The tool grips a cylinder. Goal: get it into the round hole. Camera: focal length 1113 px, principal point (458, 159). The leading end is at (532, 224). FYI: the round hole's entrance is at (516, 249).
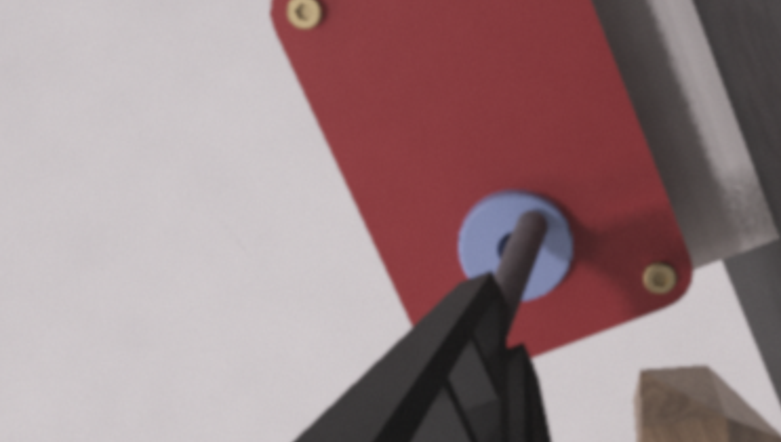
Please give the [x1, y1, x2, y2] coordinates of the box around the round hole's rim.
[496, 231, 535, 267]
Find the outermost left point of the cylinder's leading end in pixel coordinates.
(517, 224)
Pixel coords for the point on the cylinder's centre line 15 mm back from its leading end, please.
(511, 279)
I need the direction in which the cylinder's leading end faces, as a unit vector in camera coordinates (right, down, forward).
[0.26, -0.46, 0.85]
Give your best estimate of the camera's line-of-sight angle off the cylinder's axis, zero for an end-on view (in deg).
32.8°
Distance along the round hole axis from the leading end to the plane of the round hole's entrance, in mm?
0.9 mm
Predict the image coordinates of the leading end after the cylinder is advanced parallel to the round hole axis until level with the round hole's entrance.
(532, 222)
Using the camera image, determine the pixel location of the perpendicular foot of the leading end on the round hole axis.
(516, 251)
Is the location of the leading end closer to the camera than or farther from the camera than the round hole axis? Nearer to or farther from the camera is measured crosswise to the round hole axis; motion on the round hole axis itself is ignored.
closer
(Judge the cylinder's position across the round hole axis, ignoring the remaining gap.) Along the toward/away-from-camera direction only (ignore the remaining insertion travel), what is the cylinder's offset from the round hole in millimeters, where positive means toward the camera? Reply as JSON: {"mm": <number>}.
{"mm": 3.9}
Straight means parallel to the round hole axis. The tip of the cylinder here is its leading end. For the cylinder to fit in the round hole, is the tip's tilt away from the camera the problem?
No
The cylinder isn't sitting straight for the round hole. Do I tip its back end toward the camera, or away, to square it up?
Toward
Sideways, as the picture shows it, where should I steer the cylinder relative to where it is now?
Further left
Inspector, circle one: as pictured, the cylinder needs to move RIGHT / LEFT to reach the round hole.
Left
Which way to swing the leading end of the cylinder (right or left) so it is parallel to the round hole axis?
left
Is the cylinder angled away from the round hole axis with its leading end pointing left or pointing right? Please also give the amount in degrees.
right, 15.3°
